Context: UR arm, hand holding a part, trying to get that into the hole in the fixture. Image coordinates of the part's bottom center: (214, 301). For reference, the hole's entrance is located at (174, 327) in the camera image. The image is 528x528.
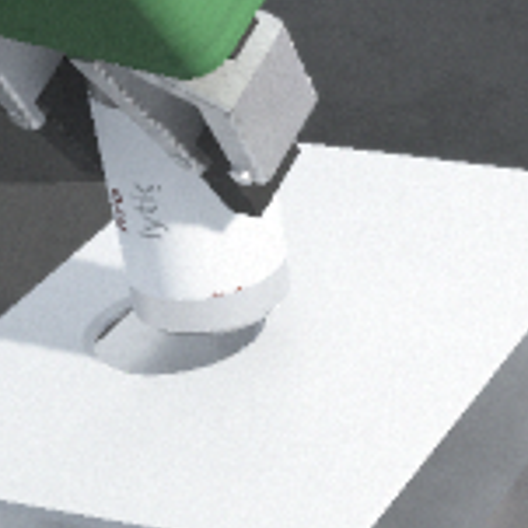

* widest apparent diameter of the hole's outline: 166 px
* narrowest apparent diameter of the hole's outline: 78 px
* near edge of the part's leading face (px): (219, 333)
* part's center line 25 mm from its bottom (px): (194, 197)
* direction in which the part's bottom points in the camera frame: [0.07, 0.88, 0.47]
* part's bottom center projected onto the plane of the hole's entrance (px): (219, 335)
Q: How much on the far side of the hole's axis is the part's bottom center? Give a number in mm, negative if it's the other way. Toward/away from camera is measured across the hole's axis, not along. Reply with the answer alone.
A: -6.4
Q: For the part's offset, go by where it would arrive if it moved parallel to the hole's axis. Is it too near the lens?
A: Yes
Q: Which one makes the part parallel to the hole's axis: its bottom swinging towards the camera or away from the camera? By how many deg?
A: away, 1°
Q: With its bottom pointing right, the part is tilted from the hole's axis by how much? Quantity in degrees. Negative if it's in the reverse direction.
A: 2
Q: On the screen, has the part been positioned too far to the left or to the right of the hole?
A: It has been positioned too far to the right.
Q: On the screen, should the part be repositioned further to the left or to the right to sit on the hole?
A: It should be repositioned further to the left.
